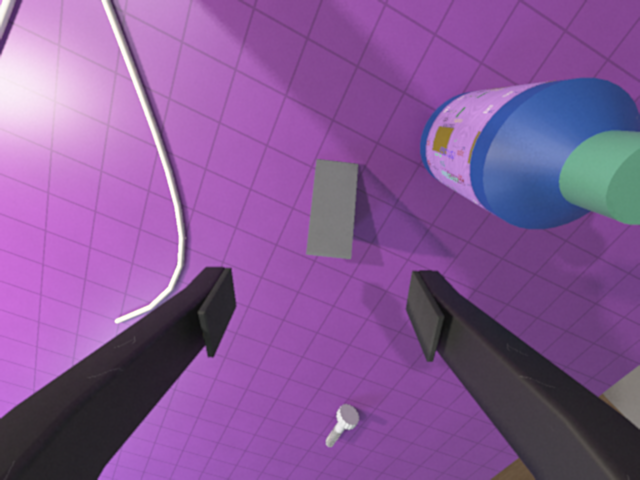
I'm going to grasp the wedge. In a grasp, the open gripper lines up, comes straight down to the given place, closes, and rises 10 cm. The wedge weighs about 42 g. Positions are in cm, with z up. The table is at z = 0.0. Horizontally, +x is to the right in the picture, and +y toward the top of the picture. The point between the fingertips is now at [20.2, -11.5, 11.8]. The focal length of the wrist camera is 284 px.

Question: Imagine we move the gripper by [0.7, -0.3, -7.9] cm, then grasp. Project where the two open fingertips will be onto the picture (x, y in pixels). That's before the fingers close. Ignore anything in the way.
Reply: [278, 226] and [387, 228]

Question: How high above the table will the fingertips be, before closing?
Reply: 4.0 cm

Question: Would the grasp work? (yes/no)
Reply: no
